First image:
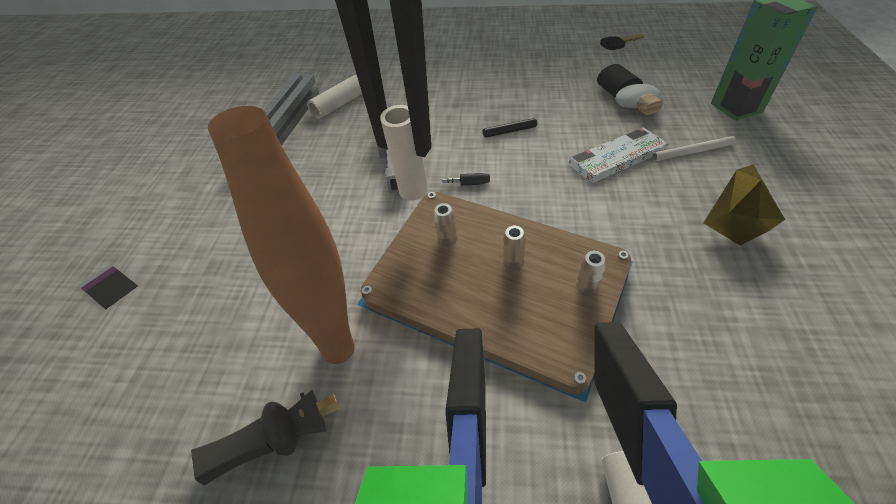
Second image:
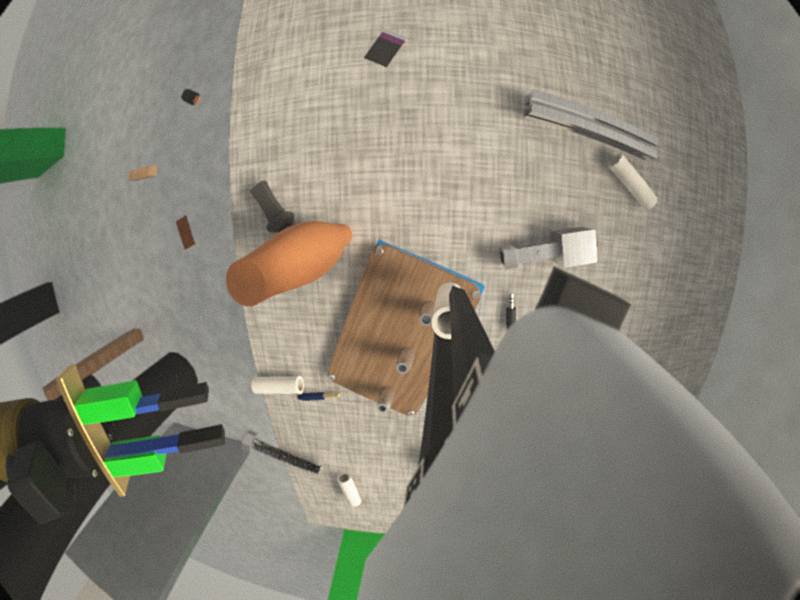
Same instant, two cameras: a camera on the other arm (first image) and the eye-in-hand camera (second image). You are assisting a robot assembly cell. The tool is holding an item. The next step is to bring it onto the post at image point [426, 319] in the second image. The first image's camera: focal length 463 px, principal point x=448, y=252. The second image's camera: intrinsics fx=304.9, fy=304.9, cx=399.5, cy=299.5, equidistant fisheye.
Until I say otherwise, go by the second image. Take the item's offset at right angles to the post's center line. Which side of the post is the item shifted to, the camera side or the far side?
The camera side, 20.9 mm.
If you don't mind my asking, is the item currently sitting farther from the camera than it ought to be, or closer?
closer
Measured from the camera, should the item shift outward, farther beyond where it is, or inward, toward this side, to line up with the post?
Outward
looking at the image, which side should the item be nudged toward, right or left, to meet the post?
left
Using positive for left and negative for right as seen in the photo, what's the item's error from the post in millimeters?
-13.7 mm
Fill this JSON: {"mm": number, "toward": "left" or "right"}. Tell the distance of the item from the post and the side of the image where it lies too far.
{"mm": 13.7, "toward": "right"}
